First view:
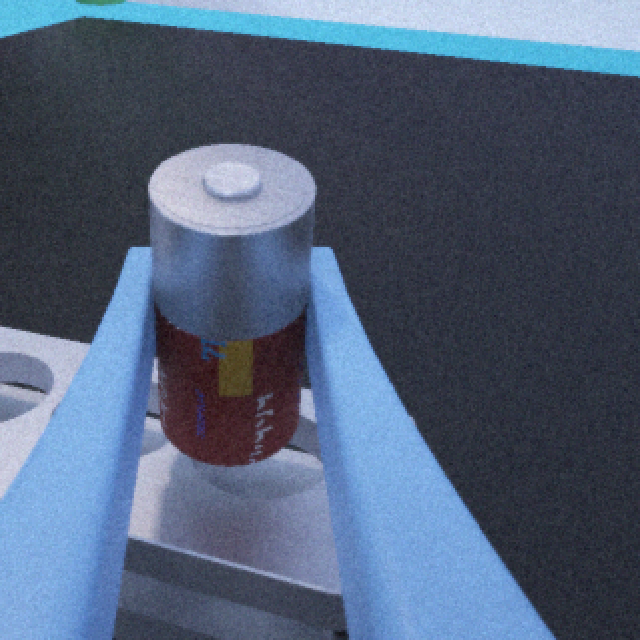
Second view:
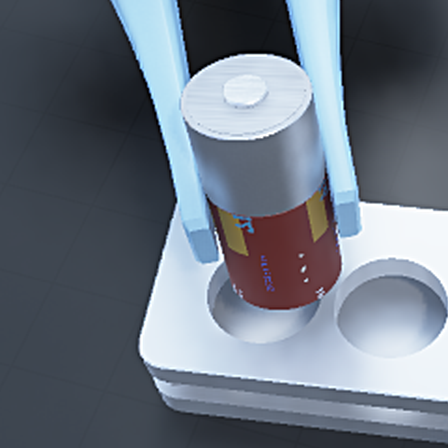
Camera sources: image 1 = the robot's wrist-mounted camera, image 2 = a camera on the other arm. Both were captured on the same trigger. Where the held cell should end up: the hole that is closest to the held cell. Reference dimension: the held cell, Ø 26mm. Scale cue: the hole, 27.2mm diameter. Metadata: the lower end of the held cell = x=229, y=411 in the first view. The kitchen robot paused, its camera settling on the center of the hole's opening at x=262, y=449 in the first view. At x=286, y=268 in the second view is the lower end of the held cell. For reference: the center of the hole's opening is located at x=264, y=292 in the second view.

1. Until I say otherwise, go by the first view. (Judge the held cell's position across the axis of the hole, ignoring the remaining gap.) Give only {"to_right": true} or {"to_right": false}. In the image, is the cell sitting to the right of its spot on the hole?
{"to_right": false}
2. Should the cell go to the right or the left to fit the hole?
It should go to the right.
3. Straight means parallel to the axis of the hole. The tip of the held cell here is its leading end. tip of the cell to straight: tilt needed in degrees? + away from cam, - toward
-11°
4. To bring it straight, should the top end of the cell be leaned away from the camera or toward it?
Lean it 11 degrees away from the camera.
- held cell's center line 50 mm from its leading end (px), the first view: x=231, y=183
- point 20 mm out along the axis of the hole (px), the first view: x=263, y=358
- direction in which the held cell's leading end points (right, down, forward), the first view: [-0.01, 0.84, 0.55]
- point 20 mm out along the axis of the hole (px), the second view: x=252, y=246
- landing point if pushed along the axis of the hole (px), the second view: x=290, y=287
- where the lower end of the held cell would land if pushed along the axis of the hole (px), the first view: x=229, y=449
